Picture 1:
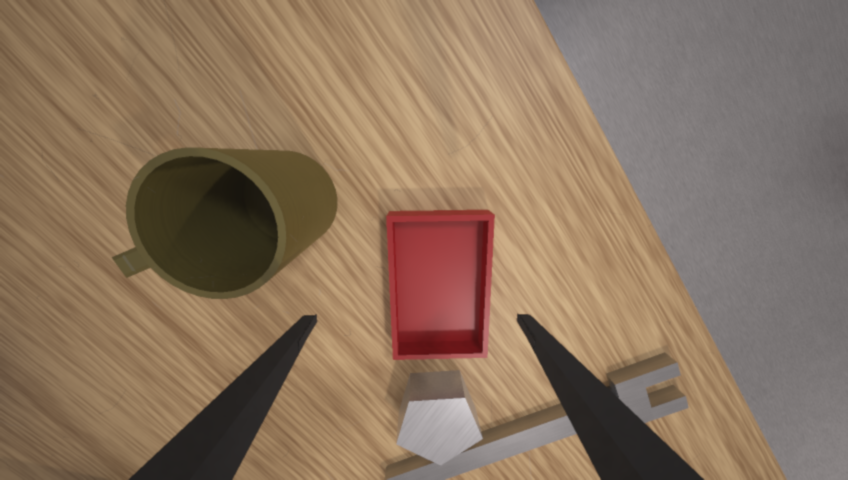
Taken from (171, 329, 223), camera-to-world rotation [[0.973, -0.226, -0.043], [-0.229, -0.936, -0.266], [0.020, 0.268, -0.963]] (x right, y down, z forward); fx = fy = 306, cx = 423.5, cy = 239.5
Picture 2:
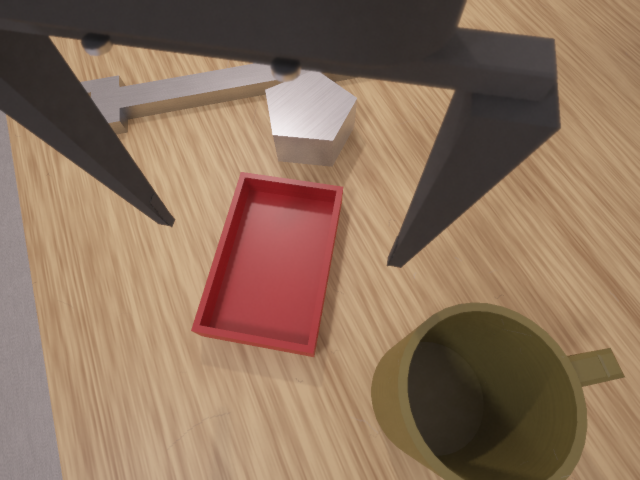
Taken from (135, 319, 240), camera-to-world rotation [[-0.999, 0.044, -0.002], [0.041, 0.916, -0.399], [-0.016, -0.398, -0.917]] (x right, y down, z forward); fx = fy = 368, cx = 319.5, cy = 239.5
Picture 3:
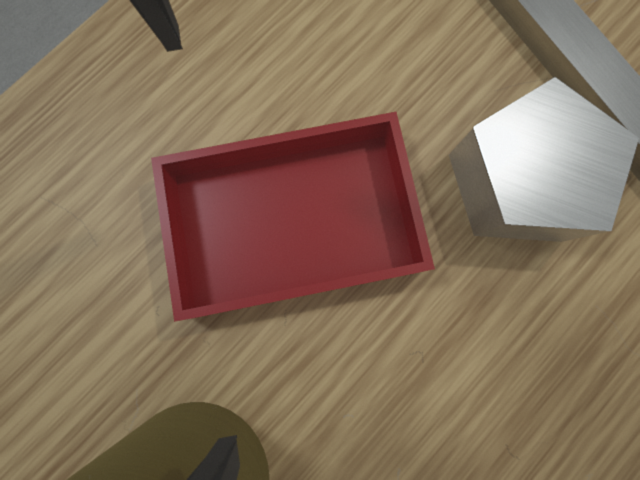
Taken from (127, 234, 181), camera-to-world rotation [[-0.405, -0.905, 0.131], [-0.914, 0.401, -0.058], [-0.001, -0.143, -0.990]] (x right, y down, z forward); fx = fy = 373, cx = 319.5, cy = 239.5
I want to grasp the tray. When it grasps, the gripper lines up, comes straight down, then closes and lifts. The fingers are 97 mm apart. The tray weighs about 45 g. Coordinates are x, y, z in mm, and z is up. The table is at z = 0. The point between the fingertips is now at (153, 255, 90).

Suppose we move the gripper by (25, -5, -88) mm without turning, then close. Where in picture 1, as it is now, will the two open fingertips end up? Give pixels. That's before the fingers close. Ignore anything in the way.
(386, 257) and (513, 257)

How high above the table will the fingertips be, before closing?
3 mm

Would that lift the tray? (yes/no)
yes

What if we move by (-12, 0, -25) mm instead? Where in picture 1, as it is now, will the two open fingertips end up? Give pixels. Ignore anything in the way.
(311, 299) and (482, 299)

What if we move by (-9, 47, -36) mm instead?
(296, 215) and (469, 216)
